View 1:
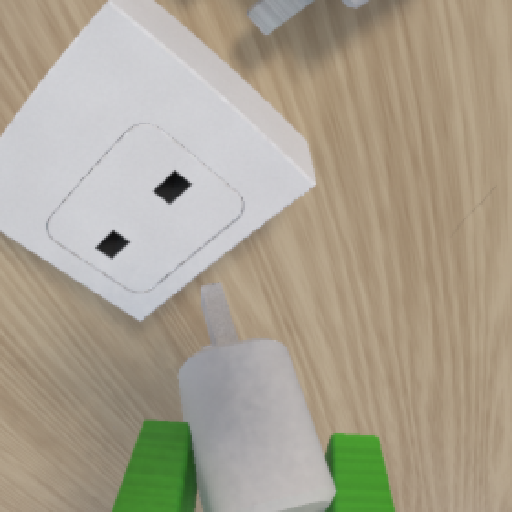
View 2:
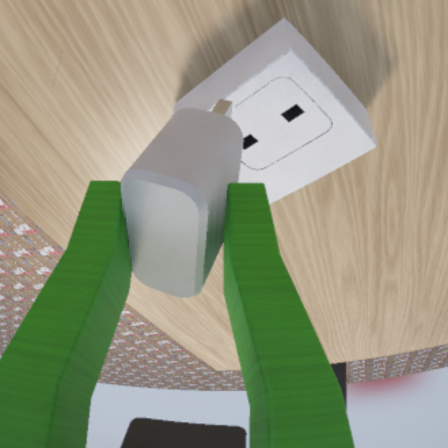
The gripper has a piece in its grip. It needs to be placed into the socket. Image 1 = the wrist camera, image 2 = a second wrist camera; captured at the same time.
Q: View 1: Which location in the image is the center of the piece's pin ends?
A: (210, 323)

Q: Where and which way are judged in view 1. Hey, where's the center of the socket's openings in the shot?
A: (140, 217)

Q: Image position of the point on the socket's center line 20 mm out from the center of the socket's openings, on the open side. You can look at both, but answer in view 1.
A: (127, 273)

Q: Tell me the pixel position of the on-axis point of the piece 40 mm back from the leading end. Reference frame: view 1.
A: (260, 500)

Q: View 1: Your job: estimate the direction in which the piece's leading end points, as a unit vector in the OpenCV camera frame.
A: [-0.26, -0.85, 0.47]

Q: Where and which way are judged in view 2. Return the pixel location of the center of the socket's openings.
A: (269, 128)

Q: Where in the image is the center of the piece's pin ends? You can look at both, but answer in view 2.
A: (223, 139)

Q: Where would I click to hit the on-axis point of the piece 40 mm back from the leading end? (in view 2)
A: (173, 226)

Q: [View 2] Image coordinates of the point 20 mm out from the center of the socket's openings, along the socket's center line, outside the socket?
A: (271, 168)

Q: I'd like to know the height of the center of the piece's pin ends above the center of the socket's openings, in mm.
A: 21.0 mm

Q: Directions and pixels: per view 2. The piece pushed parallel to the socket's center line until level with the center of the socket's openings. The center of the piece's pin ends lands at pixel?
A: (226, 97)

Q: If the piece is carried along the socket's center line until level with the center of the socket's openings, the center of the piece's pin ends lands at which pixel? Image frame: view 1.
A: (213, 262)

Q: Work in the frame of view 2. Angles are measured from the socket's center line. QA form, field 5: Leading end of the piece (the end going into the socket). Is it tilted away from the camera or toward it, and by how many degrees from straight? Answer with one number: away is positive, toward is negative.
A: 12°

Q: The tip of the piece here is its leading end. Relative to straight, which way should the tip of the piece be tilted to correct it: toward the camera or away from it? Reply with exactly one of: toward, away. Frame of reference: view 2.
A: toward

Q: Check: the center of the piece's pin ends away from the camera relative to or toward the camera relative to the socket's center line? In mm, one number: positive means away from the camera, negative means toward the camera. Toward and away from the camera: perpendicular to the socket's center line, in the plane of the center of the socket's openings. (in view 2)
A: -14.5

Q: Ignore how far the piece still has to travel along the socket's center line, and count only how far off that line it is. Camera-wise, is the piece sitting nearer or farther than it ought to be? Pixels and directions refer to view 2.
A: nearer

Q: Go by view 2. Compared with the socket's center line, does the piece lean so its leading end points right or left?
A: Right

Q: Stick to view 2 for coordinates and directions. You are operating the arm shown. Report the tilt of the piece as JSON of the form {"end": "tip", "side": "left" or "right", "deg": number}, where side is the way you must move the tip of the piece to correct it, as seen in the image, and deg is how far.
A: {"end": "tip", "side": "left", "deg": 14}

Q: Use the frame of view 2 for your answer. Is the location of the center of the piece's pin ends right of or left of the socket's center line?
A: Left

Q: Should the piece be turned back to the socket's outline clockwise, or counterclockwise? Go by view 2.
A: clockwise

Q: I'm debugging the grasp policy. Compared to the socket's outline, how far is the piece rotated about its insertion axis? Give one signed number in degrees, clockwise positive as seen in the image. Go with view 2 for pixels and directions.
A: -44°

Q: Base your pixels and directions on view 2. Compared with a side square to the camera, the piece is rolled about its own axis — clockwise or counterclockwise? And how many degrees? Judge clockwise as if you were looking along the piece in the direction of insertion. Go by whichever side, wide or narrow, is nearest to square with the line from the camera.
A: Counterclockwise, 20 degrees

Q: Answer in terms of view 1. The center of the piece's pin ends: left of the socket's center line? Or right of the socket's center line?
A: Right

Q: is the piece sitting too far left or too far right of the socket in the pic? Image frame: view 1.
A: too far right
